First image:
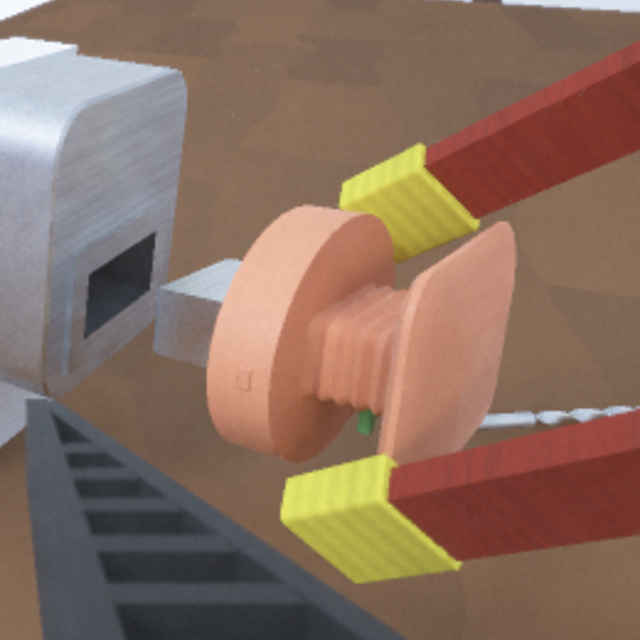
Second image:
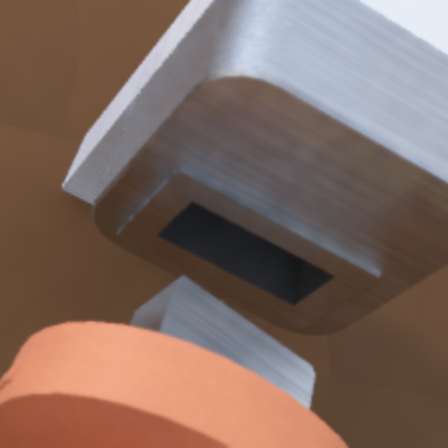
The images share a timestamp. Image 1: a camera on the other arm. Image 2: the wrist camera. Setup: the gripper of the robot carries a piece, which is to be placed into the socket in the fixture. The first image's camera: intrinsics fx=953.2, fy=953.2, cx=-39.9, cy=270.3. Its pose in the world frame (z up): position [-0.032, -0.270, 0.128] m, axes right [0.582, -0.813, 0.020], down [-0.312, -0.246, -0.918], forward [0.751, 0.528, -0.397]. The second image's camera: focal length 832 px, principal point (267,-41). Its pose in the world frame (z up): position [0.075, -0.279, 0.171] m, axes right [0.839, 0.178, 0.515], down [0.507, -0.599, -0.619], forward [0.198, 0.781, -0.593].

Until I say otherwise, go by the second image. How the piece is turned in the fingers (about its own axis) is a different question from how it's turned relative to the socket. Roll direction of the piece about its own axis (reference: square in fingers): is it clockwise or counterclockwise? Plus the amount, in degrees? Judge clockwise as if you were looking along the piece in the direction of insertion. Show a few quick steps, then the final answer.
Across its tip, its midline runs from (162,290) to (289,378)
Square in the fingers, that would run from (148,314) to (307,356)
So it's rolled about 32° clockwise
Answer: 32 degrees clockwise

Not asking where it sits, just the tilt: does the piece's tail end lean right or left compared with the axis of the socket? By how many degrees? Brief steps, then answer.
Tip at (226,335)
10 mm back along its center line: (210,393)
If it were straight, that would be at (212,398)
The difference has a component of 2.8 px left
At about 6.62 px/mm, that's 2.8 / 6.62 = 0.4 mm
Its tail end leans asin(0.4 / 10) = 2° that way, so its tip points right
Answer: 2 degrees left

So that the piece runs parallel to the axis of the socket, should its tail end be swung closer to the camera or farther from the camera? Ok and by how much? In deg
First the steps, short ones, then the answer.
If it were straight, the piece would be seen about 63° from end-on
It's seen about 56° from end-on
Its tail end leans 63 - 56 = 7° closer to the camera, so its tip points farther from the camera
Answer: 7 degrees farther

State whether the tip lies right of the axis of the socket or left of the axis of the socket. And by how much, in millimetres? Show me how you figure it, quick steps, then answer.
Tip at (226,335), socket at (245,255)
Gap along the axis ≈ 14.5 mm
Pushed straight in, it lands at (244,256)
Its miss has a component of 0.4 px left
Scale that way ≈ 5.73 px/mm
Offset = 0.4 / 5.73 = 0.1 mm
Answer: 0.1 mm left

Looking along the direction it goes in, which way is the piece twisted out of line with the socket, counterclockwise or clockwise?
It's twisted 6° clockwise out of line.
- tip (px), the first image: (190,303)
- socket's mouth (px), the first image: (121,282)
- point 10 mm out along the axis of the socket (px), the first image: (168,295)
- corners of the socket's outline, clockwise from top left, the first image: (88,274), (156,229), (150,289), (83,340)
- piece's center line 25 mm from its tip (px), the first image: (321,332)
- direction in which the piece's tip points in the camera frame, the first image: [-0.76, -0.19, 0.62]
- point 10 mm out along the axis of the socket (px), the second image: (233,308)
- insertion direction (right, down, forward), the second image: [0.18, -0.60, 0.78]
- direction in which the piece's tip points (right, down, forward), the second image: [0.20, -0.49, 0.85]
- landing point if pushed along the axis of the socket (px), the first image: (121,283)

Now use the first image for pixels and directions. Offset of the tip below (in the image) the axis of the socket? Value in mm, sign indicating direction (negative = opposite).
0.2

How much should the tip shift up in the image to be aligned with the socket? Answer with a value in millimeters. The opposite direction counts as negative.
0.2
